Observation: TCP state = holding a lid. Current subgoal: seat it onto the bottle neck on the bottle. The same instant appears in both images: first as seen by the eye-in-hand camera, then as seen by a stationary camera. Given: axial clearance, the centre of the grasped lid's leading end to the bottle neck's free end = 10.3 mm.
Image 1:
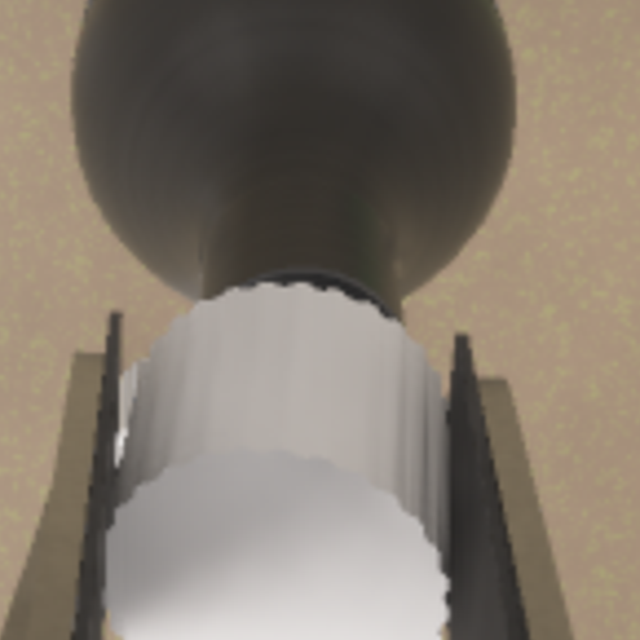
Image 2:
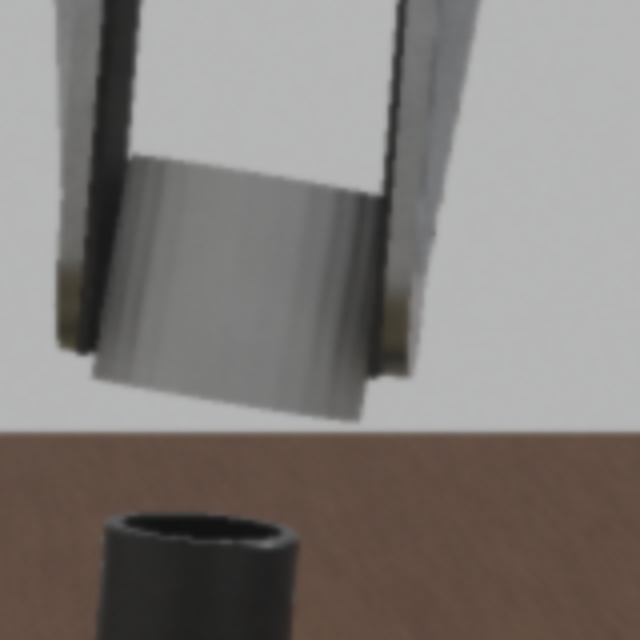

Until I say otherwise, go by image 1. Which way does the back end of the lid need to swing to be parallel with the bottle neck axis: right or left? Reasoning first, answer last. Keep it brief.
Leading end at (290, 414)
10 mm back along its center line: (279, 509)
If it were straight, that would be at (293, 494)
The difference has a component of 14.2 px left
At about 15.76 px/mm, that's 14.2 / 15.76 = 0.9 mm
Its back end leans asin(0.9 / 10) = 5° that way, so its leading end points right
Answer: Right
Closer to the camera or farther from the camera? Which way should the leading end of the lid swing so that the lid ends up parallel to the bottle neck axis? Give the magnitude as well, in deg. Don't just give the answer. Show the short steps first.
If it were straight, the lid would be seen about 30° from end-on
It's seen about 37° from end-on
Its back end leans 37 - 30 = 7° farther from the camera, so its leading end points closer to the camera
Answer: Farther, 7°
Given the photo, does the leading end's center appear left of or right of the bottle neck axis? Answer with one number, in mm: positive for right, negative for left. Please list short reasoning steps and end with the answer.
Leading end at (290, 414), bottle neck at (303, 364)
Gap along the axis ≈ 10.3 mm
Pushed straight on, it lands at (288, 341)
Its miss has a component of 13.7 px left
Scale that way ≈ 13.79 px/mm
Offset = 13.7 / 13.79 = 1.0 mm
Answer: -1.0
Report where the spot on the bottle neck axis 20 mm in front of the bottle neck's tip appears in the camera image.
(310, 517)
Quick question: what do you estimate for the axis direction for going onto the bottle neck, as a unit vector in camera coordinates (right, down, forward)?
[0.09, -0.32, 0.94]
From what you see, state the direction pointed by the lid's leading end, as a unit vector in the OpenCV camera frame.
[0.17, -0.43, 0.89]
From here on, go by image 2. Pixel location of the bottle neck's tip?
(202, 526)
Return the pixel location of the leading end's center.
(225, 400)
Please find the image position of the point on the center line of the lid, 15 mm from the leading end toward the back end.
(258, 210)
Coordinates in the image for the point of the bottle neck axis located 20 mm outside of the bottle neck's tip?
(223, 273)
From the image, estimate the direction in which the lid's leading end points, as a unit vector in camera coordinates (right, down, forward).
[-0.17, 0.98, -0.09]
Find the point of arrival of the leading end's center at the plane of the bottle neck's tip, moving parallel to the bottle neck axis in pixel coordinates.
(214, 531)
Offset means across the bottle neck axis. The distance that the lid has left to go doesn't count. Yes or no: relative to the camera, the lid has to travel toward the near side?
No
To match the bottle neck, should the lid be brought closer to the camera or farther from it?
Farther
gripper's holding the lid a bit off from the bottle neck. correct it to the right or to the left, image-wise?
to the left
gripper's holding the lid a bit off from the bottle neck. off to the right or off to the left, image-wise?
to the right
